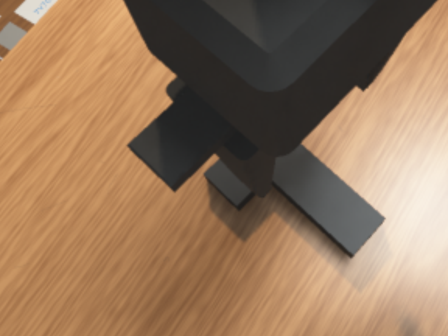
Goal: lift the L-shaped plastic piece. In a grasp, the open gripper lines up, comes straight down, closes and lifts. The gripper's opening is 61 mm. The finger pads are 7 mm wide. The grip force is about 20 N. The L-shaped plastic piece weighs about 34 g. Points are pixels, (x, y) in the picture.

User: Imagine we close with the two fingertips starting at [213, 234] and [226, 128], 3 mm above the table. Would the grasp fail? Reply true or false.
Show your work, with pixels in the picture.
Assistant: Way in: clear.
The fingers overlap it by 11 mm from their tips.
They meet a corner or a slope.
That's too steep for friction to hold.
Answer: true
